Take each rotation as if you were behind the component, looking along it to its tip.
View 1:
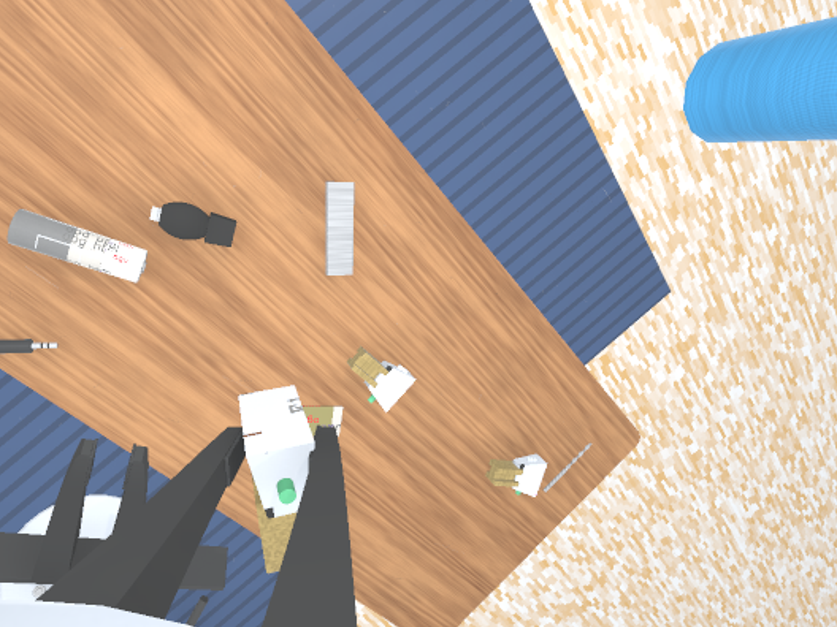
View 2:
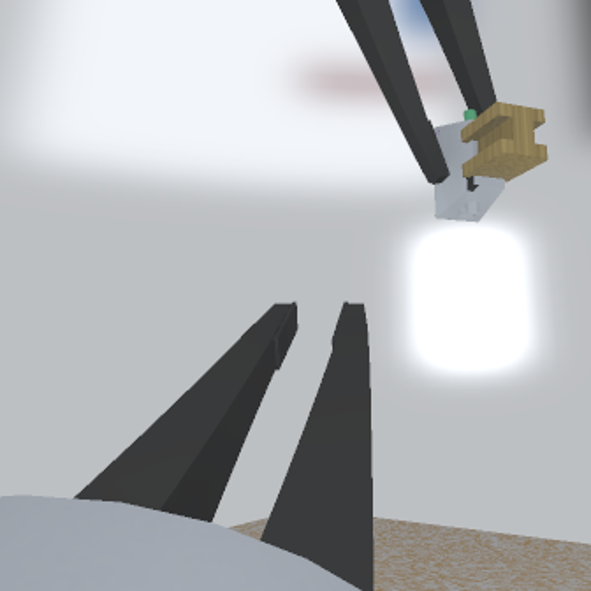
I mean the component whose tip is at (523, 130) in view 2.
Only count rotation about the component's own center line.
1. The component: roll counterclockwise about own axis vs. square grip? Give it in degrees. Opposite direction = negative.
16

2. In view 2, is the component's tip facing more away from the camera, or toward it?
toward

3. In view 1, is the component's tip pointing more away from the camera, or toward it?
away

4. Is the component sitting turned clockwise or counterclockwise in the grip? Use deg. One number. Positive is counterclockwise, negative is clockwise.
16
